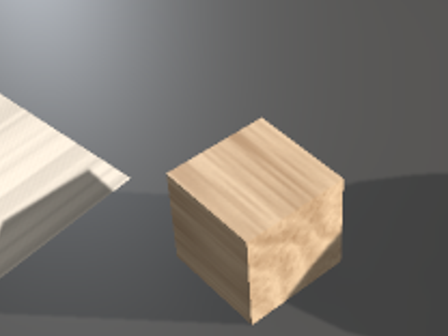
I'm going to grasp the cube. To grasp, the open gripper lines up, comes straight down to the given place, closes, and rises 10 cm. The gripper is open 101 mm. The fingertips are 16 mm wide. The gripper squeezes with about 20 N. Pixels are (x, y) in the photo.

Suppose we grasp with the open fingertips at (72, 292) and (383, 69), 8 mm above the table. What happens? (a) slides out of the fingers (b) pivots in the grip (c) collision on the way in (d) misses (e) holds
a
